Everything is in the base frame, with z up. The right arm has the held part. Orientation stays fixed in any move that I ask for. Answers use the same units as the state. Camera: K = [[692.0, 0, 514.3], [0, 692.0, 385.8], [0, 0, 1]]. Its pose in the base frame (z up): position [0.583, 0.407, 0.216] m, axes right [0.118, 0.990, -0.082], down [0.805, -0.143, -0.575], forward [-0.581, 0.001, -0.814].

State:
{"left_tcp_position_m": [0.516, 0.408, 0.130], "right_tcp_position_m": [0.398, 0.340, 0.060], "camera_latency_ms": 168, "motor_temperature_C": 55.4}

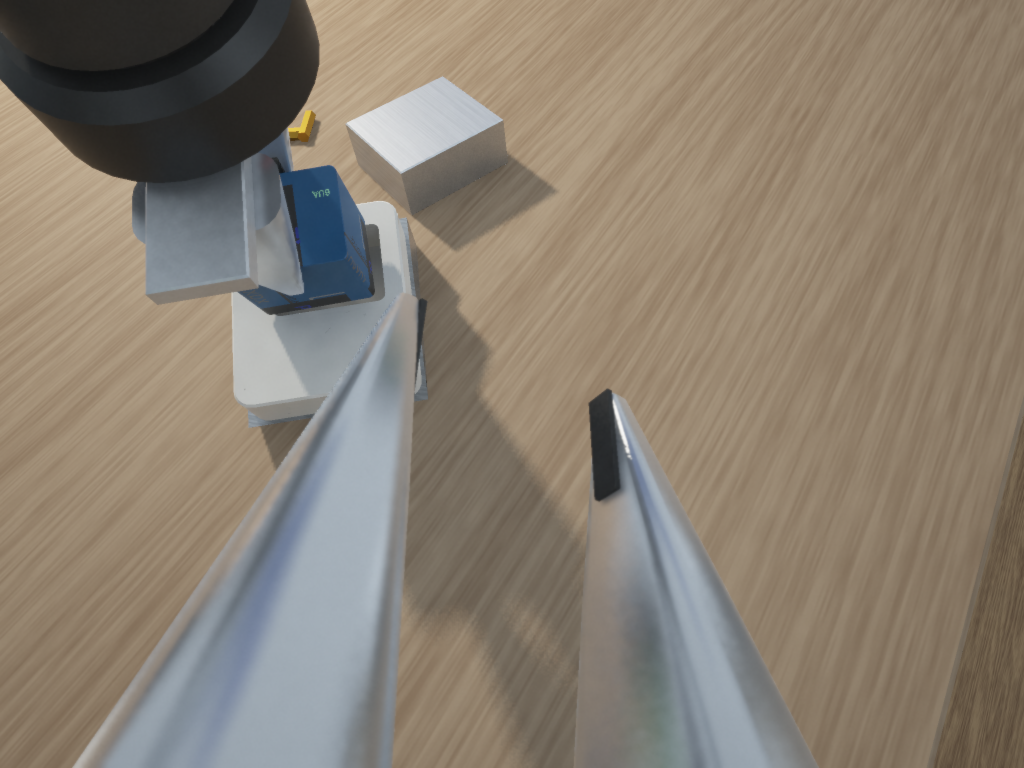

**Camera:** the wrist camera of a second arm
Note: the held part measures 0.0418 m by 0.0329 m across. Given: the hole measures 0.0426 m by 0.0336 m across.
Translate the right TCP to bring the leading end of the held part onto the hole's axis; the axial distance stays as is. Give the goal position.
[0.398, 0.343, 0.060]
